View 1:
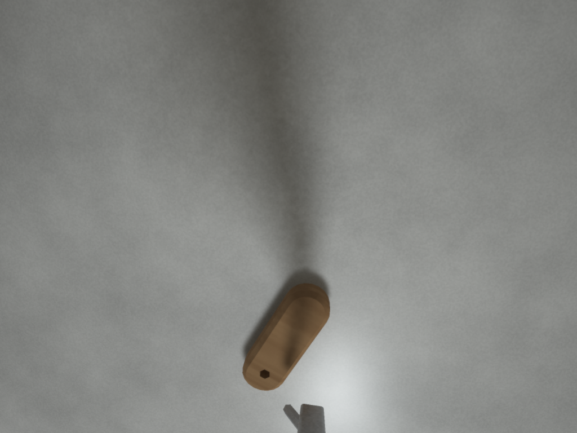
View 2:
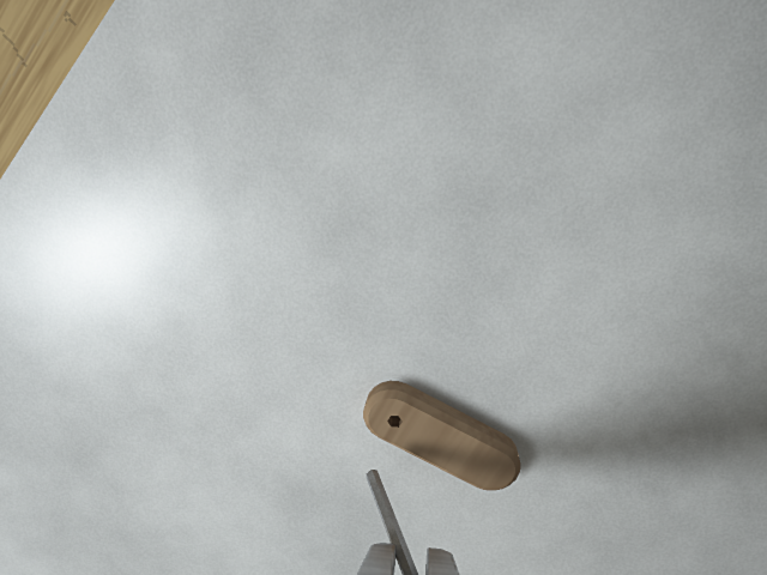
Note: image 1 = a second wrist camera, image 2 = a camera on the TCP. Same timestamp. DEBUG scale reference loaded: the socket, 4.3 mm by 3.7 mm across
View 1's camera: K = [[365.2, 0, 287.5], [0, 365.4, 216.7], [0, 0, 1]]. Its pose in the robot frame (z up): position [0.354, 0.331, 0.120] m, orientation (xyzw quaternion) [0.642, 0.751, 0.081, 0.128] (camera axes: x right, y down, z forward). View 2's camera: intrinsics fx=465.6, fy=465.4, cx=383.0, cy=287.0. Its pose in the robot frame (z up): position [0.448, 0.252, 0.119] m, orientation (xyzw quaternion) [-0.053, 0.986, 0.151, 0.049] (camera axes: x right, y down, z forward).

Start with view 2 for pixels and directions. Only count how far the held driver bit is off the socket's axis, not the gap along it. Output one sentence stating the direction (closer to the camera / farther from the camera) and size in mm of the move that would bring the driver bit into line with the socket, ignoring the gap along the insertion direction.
Move it 10 mm closer to the camera.
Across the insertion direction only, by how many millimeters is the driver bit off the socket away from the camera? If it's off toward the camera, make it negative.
+10 mm
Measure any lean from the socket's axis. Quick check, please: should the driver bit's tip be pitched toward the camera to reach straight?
No
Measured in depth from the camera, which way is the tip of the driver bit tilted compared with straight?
Toward the camera
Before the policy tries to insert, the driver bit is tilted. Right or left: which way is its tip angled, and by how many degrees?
Left, 29 degrees
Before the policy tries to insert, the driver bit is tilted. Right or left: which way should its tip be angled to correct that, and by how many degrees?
Right, 29 degrees
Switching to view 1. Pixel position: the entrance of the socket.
[264, 374]
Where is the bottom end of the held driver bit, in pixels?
[287, 408]
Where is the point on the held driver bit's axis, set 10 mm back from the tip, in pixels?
[295, 419]
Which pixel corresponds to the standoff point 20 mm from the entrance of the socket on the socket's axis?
[255, 417]
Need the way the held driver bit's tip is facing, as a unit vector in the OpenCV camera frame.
[-0.27, 0.16, 0.95]
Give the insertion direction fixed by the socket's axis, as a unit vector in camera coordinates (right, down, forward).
[0.09, -0.29, 0.95]
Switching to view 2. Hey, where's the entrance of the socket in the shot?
[394, 421]
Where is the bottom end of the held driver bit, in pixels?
[371, 472]
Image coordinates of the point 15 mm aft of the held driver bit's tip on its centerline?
[391, 526]
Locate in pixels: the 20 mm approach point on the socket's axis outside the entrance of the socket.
[387, 469]
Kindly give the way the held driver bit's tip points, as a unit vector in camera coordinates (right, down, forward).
[-0.35, -0.57, 0.74]
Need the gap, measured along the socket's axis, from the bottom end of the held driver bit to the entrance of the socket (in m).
0.010
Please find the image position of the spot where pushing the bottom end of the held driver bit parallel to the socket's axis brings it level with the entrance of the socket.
[375, 450]
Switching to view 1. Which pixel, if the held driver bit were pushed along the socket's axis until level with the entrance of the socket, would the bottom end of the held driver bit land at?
[289, 388]
